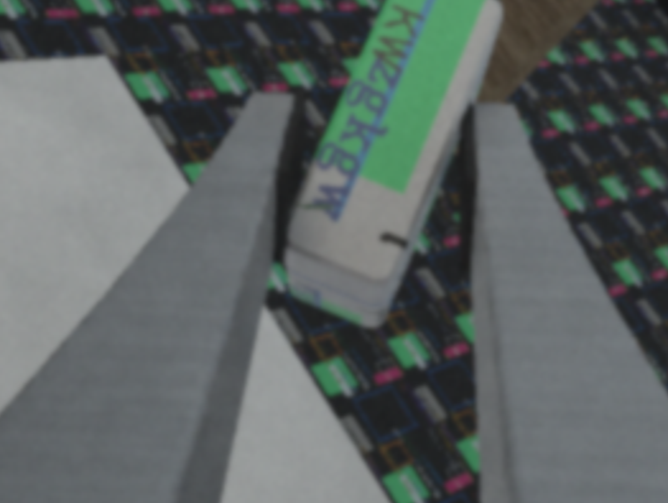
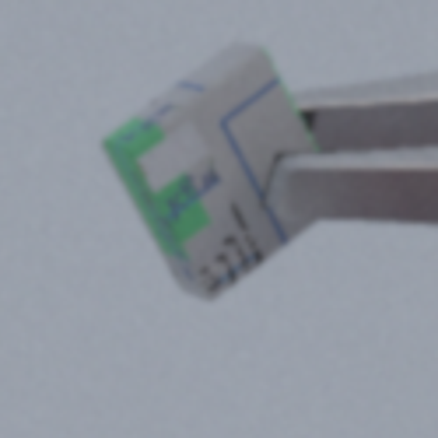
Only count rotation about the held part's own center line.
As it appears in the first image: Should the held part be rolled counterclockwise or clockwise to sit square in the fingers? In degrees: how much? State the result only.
counterclockwise, 20°
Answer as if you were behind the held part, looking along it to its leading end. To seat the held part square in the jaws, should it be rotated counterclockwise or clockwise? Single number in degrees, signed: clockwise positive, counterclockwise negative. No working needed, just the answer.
-20
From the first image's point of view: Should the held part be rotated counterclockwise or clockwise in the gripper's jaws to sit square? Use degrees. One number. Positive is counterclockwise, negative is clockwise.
20
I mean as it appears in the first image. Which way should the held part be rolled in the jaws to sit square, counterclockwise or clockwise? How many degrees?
counterclockwise, 20°
